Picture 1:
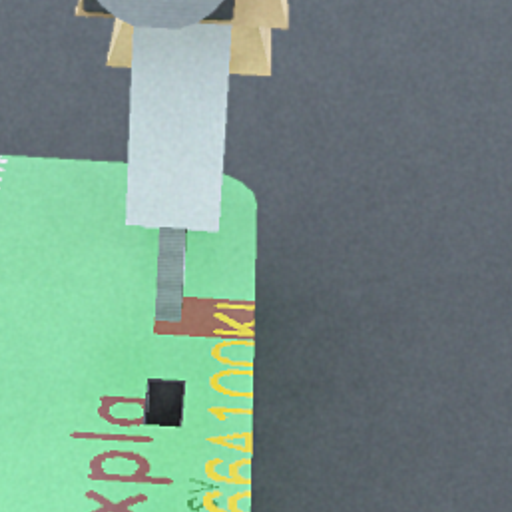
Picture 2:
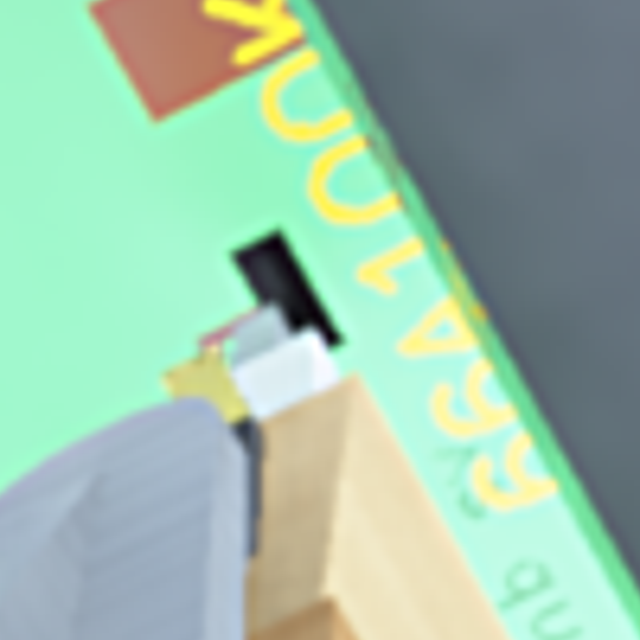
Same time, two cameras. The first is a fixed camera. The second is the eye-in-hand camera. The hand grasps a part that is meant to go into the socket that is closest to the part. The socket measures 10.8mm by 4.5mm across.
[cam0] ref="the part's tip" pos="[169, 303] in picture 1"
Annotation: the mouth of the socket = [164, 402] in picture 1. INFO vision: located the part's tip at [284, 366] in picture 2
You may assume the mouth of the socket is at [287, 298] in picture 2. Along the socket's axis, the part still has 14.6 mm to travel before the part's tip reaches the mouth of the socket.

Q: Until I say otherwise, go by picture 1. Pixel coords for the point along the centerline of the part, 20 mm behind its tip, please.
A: [176, 158]

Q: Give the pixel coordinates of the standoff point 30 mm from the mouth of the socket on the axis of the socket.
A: [175, 192]

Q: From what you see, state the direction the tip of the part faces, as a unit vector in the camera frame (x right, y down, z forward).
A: [-0.05, 0.87, 0.48]

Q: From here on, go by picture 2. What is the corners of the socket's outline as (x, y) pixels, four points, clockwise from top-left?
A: [229, 254], [279, 228], [345, 342], [295, 368]

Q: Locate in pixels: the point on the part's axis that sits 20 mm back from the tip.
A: [280, 478]

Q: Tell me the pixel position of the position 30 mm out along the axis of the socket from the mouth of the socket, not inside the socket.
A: [281, 450]

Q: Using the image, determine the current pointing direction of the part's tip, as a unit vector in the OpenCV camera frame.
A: [0.00, -0.22, 0.98]

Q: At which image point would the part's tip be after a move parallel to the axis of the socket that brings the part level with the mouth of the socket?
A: [287, 298]

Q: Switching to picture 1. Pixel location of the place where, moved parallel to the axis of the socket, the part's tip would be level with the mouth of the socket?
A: [164, 402]

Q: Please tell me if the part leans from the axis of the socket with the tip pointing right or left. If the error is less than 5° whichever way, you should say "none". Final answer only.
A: none
